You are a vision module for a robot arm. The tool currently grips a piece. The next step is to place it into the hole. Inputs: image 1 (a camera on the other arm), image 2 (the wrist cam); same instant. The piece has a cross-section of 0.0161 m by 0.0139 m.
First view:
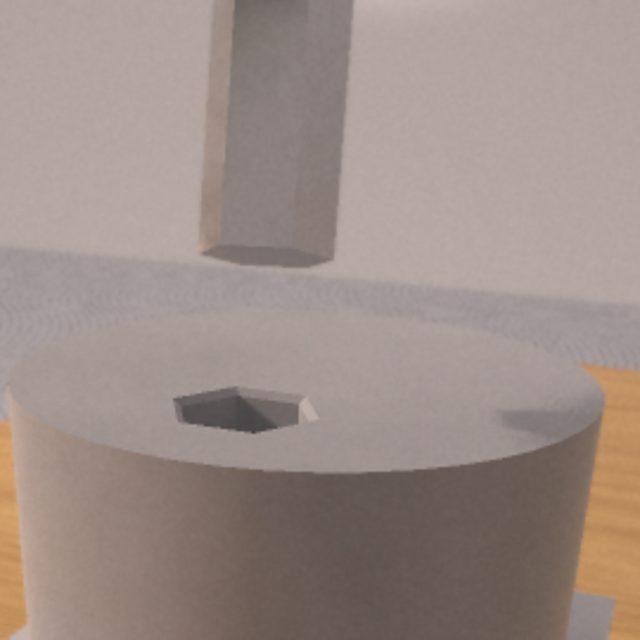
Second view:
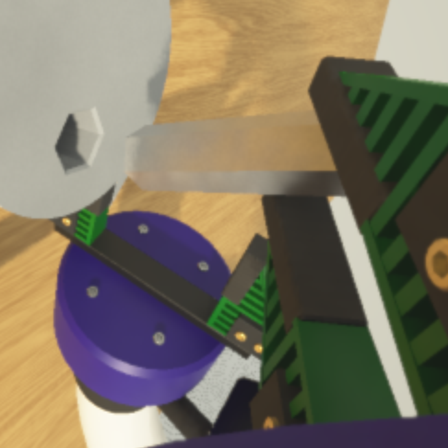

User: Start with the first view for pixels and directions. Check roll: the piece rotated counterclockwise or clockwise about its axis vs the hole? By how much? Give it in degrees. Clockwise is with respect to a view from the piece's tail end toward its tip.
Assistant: Counterclockwise, 12 degrees
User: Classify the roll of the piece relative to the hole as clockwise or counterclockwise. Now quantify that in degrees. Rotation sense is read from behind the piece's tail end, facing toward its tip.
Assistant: Counterclockwise, 12 degrees
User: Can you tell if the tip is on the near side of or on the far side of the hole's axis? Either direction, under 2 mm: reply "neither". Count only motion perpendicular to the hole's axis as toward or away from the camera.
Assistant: neither
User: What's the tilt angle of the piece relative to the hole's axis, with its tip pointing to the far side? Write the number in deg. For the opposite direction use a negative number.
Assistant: -18
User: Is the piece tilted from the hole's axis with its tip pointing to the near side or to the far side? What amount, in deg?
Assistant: Near side, 18 degrees
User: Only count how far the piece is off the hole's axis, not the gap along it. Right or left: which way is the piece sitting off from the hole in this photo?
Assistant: right
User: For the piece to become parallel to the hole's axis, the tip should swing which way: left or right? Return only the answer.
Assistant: Right
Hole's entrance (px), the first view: x=244, y=408
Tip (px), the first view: x=265, y=257
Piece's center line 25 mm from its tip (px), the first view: x=280, y=29
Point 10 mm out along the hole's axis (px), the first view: x=245, y=327
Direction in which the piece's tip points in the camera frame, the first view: [-0.07, 0.99, 0.13]
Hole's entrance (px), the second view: x=80, y=140
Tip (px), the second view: x=143, y=157
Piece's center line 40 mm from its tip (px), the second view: x=311, y=152
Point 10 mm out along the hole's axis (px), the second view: x=110, y=150
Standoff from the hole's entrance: 18 mm
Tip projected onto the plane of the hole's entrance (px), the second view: x=86, y=139
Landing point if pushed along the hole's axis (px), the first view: x=261, y=411
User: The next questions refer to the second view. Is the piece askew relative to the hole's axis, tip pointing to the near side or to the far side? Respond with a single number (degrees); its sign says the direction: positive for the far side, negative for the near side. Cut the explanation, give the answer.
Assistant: 11
